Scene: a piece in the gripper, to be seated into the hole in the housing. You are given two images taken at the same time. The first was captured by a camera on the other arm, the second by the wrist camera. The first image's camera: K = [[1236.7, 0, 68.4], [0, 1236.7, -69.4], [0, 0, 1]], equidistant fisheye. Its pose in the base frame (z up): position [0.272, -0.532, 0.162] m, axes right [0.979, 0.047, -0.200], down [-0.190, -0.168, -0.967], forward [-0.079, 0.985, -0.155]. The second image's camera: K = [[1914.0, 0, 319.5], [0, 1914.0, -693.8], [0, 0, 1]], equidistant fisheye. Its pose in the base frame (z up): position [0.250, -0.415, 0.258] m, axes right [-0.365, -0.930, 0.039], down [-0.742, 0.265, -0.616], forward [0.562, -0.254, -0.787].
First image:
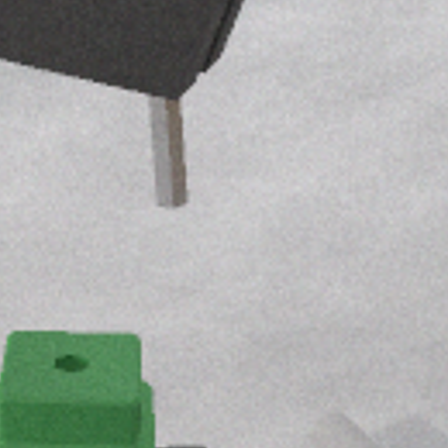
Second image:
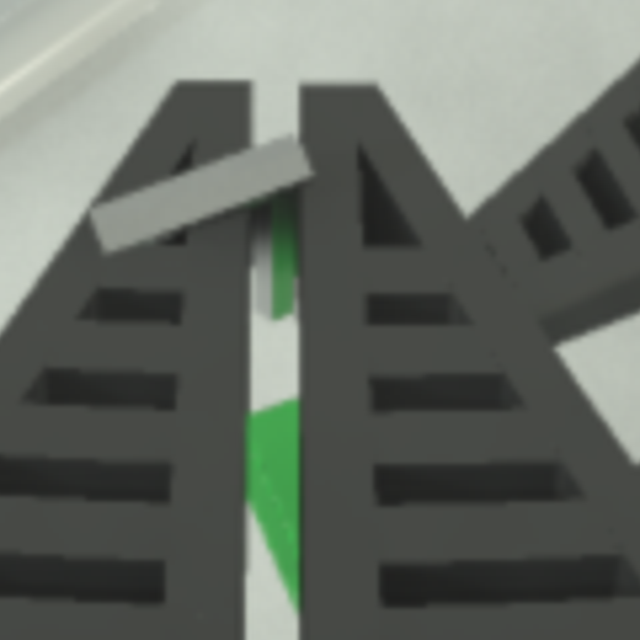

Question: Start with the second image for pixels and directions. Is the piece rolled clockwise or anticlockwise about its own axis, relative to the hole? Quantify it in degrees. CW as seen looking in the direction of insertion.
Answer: Can't tell exactly from this view: probably between 16° clockwise and 14° anticlockwise. I'd look again from closer, or from another side.
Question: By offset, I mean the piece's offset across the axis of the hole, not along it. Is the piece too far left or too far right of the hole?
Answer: left
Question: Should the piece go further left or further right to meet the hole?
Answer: right
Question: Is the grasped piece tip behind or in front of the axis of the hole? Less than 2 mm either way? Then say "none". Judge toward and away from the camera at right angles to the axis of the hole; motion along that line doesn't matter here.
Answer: behind
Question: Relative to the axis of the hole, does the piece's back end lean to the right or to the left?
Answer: right
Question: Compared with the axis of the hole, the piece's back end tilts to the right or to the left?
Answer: right
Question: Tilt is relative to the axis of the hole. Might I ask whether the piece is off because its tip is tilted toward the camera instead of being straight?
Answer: No
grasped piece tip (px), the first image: (172, 202)
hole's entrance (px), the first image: (71, 363)
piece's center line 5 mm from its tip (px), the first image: (168, 153)
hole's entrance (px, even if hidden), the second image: (355, 458)
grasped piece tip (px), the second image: (274, 301)
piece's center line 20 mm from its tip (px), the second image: (275, 222)
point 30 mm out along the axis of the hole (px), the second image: (345, 342)
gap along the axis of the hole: 16.2 mm
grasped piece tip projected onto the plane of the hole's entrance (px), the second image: (286, 367)
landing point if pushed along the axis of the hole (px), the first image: (166, 354)
